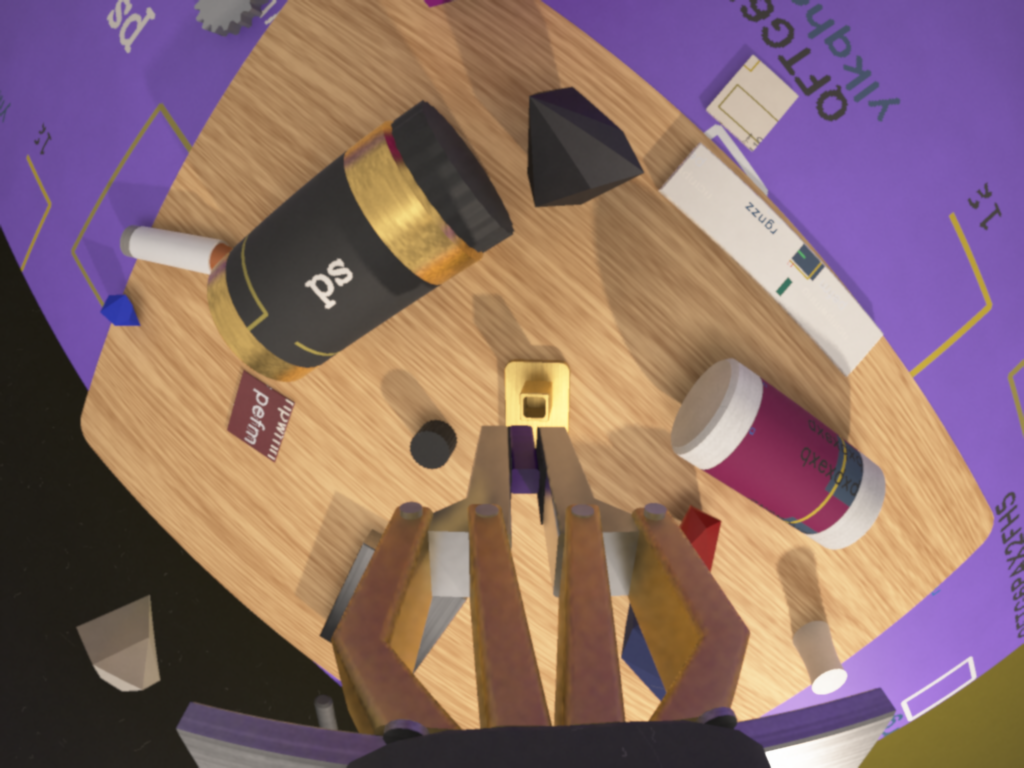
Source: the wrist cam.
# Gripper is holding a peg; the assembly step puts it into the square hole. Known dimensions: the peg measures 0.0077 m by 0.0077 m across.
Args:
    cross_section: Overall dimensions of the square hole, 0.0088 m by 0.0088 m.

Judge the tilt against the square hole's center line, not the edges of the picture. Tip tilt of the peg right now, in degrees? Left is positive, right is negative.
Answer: +9°
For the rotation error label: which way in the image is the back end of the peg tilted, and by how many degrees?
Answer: Right, 9°
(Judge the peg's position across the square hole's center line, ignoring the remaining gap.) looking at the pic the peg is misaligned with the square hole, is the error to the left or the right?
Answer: to the left
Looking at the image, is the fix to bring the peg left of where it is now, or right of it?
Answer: The fix is to bring it right.
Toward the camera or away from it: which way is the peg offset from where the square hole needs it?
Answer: Toward
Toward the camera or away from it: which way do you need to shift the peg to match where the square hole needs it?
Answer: Away
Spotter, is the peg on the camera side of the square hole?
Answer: Yes
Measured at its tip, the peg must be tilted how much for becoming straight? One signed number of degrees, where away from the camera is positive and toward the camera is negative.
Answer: -3°
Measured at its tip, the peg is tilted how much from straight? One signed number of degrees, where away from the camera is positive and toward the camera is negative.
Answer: +3°
